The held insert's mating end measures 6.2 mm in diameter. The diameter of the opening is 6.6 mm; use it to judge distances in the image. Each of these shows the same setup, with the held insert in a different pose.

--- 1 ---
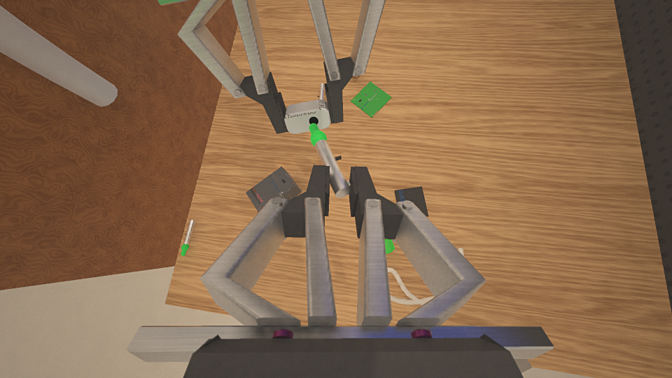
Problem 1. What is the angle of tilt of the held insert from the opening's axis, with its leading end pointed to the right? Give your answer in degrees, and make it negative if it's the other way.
-16
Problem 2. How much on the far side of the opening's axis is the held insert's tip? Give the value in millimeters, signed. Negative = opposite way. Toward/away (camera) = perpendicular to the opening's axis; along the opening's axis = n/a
1
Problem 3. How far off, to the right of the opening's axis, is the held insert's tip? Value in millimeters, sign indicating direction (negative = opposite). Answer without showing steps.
-1
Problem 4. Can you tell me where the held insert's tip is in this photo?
[312, 126]
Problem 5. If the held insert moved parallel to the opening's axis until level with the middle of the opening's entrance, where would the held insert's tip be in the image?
[312, 122]

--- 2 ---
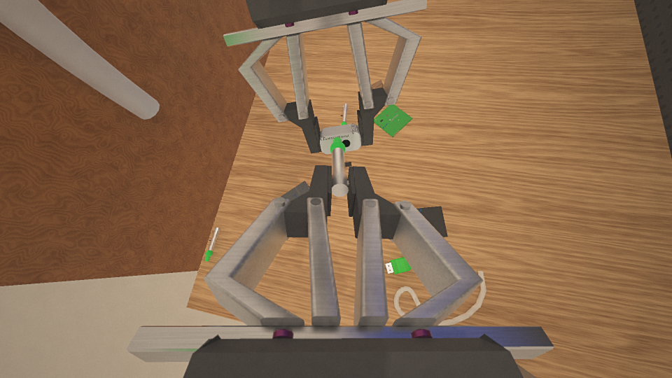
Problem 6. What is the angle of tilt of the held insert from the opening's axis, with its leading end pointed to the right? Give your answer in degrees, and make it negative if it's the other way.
0
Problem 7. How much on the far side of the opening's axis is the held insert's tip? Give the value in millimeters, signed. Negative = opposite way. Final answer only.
-5
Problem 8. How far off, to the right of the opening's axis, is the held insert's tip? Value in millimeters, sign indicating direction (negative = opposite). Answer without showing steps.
-6
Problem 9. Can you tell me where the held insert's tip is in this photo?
[337, 140]
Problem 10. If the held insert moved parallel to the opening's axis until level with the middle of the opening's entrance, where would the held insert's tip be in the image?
[337, 138]
